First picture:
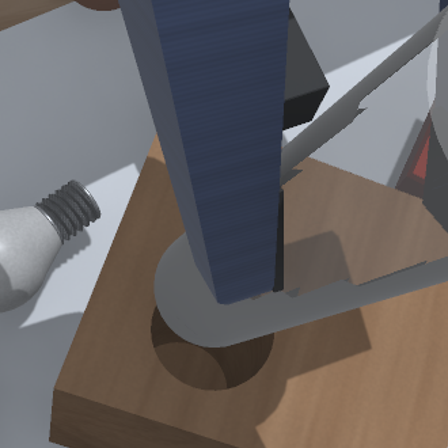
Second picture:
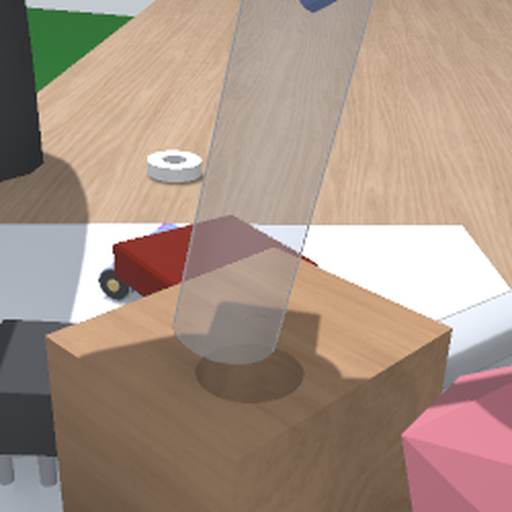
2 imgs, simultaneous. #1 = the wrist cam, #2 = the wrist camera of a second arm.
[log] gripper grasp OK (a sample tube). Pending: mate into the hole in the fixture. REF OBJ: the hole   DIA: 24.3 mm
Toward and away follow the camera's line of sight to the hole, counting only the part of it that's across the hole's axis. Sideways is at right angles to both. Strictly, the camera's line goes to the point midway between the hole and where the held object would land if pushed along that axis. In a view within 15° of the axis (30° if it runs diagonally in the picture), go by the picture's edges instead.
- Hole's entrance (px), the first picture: (213, 329)
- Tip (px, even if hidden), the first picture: (213, 287)
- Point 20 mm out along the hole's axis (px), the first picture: (230, 300)
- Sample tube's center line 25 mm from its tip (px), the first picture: (245, 269)
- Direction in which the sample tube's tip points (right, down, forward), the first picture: [-0.36, 0.20, 0.91]
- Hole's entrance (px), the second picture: (250, 371)
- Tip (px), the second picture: (224, 336)
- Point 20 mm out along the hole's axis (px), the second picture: (252, 293)
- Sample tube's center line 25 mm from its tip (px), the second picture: (248, 237)
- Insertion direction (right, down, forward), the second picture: [-0.08, 0.87, 0.48]
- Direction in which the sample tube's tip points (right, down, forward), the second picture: [-0.27, 0.84, 0.47]
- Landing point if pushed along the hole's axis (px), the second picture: (223, 367)
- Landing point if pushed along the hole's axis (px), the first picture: (207, 299)
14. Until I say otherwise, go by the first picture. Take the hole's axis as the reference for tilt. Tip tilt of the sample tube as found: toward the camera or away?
As found, the tip is tilted 7° away from the camera.
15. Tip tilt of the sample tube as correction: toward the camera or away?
As correction, the tip should be tilted 7° toward the camera.
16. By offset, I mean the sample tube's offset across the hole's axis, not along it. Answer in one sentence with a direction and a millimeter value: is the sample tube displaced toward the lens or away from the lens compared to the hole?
It is displaced 5 mm away from the lens.
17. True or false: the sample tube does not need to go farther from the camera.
True
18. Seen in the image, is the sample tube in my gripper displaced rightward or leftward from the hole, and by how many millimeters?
Leftward, 4 mm
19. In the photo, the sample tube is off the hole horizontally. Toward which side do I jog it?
The right side
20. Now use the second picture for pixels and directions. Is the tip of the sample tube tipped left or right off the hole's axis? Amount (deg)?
11 deg left
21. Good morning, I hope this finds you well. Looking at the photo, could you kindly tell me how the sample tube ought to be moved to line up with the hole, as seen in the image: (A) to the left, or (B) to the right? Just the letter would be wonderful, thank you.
B
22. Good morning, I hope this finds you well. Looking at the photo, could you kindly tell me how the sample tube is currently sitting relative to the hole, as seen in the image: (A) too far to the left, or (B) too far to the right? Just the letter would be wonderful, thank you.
A
